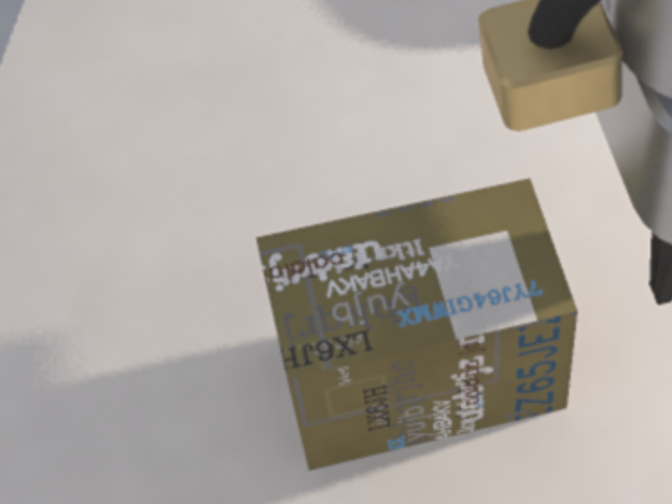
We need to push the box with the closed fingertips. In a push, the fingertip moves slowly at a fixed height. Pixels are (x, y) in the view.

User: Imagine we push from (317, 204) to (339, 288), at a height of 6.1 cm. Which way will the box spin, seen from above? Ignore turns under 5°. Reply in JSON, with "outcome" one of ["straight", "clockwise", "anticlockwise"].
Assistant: {"outcome": "anticlockwise"}
